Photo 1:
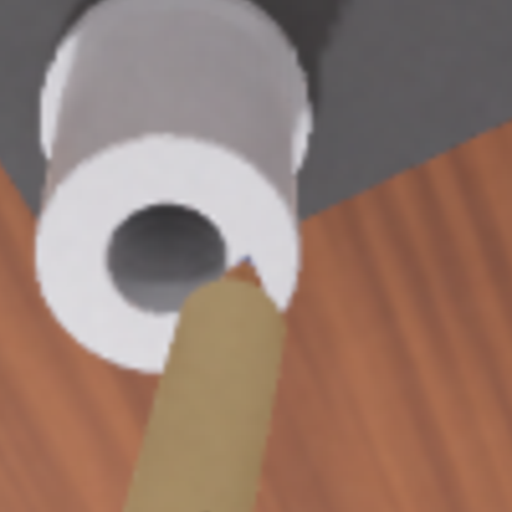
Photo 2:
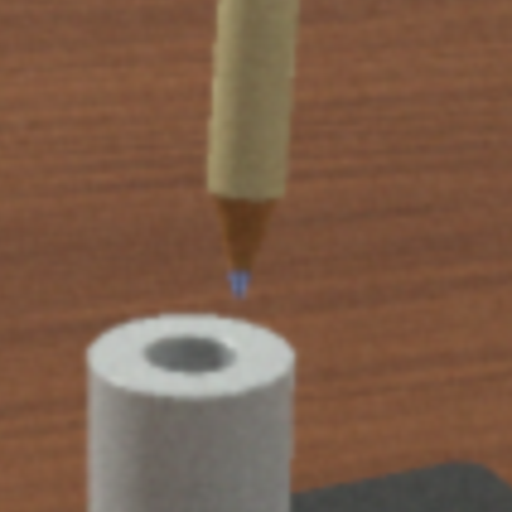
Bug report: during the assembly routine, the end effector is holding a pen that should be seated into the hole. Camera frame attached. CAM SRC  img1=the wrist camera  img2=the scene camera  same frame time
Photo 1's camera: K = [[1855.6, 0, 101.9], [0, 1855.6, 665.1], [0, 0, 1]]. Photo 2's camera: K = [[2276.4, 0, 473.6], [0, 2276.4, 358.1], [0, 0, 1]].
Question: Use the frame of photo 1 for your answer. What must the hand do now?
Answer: Tilt the pen's tail end 6° to the right and 2° further from the camera, pivoting on its leading end. Shift the pen 7.8 mm to the left and 6.4 mm further from the camera. Then guide it straight in.
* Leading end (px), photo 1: x=247, y=259
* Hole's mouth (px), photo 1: x=167, y=260
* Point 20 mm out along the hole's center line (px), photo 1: x=162, y=364
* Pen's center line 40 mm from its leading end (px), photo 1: x=194, y=488
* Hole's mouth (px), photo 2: x=192, y=353
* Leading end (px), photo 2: x=238, y=297
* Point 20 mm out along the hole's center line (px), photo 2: x=194, y=210
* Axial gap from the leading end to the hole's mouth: 11.4 mm
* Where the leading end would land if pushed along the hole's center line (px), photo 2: x=236, y=379
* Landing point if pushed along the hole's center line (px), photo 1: x=246, y=203
